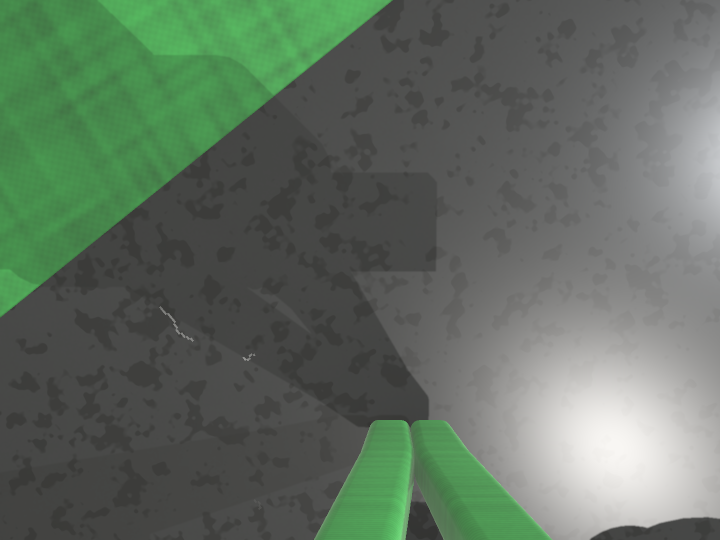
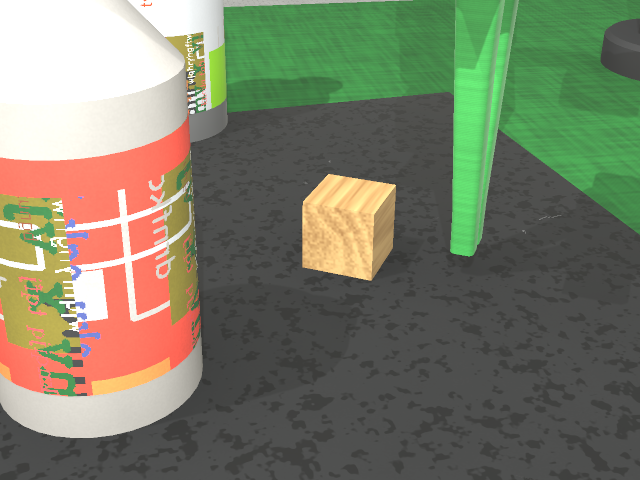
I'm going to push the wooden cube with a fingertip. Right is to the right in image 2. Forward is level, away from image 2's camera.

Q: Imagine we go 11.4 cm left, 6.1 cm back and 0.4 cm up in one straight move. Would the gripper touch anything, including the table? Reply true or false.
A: true
